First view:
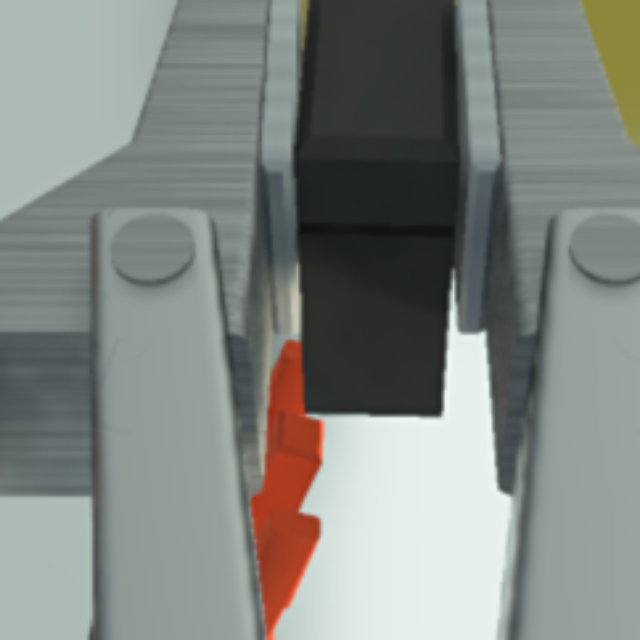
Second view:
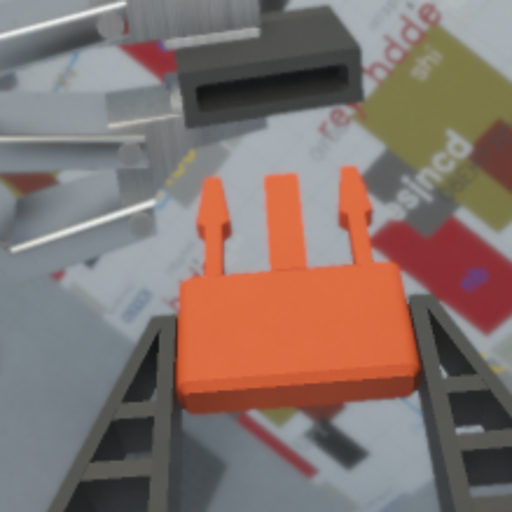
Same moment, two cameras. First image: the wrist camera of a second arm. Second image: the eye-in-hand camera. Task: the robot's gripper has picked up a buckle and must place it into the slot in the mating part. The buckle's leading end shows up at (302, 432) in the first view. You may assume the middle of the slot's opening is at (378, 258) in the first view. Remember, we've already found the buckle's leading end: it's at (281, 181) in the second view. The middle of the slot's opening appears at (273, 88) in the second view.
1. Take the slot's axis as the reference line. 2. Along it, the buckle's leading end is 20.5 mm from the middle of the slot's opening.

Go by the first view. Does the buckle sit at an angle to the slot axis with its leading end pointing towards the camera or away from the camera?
away

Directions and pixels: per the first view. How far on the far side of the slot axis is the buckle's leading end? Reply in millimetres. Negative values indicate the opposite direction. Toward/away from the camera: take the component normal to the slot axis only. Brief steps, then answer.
The first view: leading end at (302, 432), slot at (378, 258)
The second view: leading end at (281, 181), slot at (273, 88)
Let g be the gap along the axis, d the offset away from the first view's camera, and s the offset to the right in the first view
s ≈ -6.8 mm
In the first view it looks 15.7 mm out along the axis: 0.68 g - 0.73 d - 0.03 s = 15.7
In the second view it looks -4.2 mm across the axis (right is positive): 0.95 d + 0.31 s = -4.2
Solving: g = 20.4 mm, d = -2.2 mm
Answer: -2.2

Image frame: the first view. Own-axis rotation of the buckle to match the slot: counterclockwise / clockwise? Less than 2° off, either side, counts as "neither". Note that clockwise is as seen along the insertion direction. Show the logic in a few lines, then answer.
Across its leading end, its midline runs from (278, 427) to (324, 438)
Matched to the slot, that would run from (278, 427) to (324, 438)
So it's rolled about 0°
Answer: neither
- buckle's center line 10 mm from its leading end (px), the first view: (269, 502)
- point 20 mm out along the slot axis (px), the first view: (376, 408)
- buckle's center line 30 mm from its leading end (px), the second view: (296, 359)
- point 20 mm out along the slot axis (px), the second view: (293, 137)
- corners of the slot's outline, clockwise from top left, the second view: (194, 85), (347, 63), (349, 90), (198, 113)
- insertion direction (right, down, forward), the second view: [-0.14, -0.39, 0.91]
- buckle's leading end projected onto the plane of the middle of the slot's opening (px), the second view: (262, 125)
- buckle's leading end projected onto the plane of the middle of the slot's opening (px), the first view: (295, 280)

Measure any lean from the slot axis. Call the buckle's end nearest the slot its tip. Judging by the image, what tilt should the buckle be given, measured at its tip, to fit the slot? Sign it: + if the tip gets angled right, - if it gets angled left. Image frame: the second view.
-11°
